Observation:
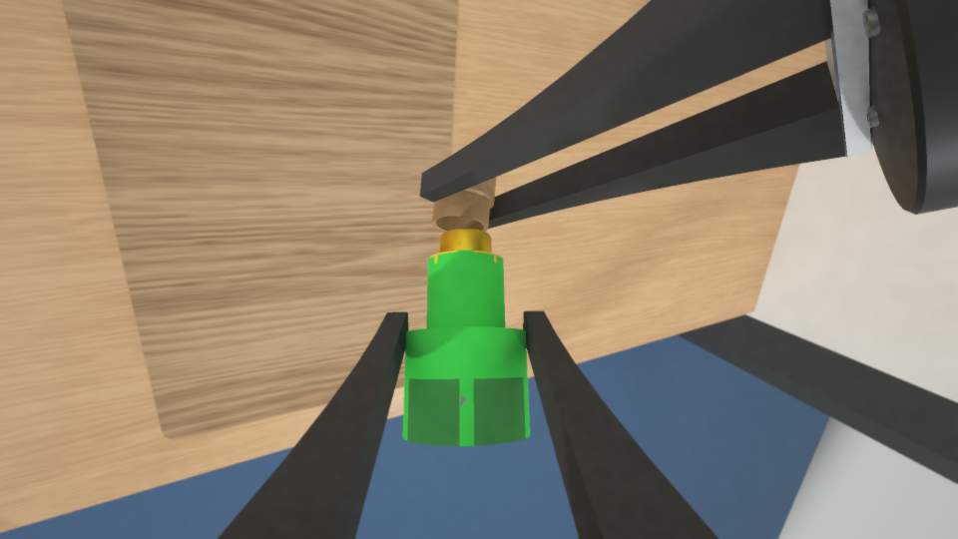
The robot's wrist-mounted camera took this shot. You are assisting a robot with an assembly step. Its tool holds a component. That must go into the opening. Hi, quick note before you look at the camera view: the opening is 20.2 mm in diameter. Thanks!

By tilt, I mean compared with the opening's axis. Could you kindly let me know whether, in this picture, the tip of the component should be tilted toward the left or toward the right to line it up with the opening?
The tip should be tilted toward the right.

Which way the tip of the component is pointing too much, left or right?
It points too much to the left.

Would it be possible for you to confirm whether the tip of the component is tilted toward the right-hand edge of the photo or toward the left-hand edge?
It is tilted toward the left-hand edge.

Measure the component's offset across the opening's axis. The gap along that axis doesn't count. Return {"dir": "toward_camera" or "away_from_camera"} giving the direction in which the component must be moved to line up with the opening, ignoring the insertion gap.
{"dir": "away_from_camera"}

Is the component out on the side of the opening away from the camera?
No

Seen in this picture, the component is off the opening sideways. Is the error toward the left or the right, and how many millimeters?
Toward the right, 3 mm

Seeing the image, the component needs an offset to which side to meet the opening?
The left
